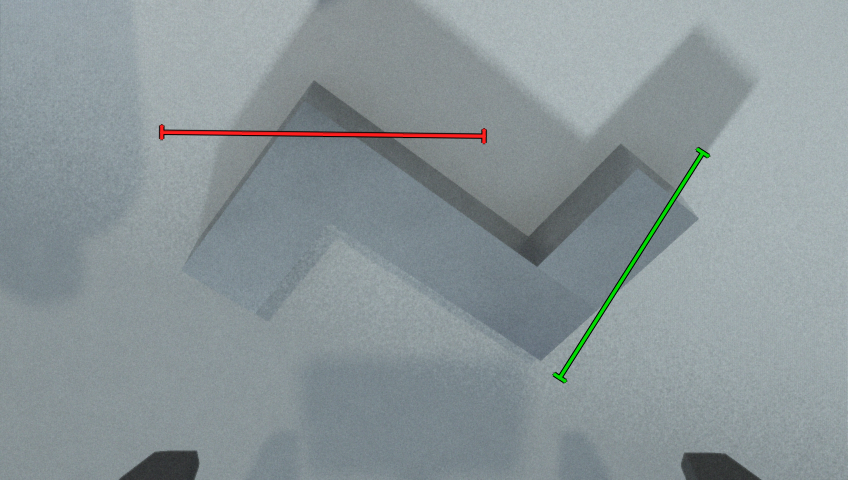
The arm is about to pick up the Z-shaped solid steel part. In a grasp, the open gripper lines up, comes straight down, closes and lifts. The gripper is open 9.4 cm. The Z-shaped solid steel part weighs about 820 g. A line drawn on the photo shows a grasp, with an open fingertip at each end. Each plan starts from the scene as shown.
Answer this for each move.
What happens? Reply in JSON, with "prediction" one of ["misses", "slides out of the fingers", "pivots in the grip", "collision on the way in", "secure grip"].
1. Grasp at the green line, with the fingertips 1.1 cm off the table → {"prediction": "slides out of the fingers"}
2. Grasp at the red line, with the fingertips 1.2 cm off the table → {"prediction": "slides out of the fingers"}
